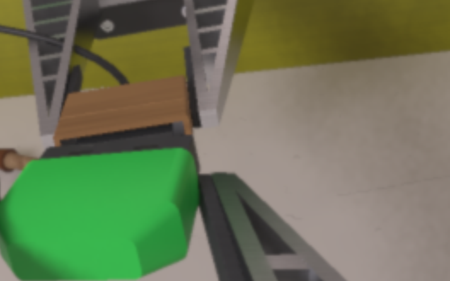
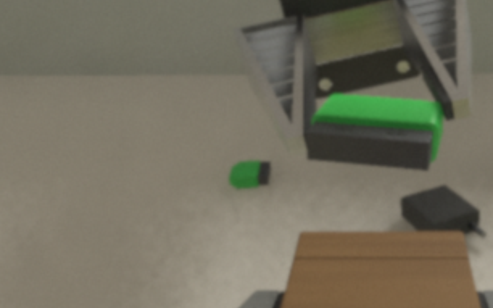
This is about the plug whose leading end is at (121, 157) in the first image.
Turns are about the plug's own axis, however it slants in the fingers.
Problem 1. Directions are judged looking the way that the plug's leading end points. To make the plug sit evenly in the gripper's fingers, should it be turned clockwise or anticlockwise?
clockwise
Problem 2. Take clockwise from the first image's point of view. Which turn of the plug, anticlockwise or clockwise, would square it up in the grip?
clockwise
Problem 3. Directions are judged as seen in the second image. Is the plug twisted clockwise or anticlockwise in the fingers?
clockwise
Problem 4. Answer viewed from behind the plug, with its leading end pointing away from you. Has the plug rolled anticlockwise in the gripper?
yes
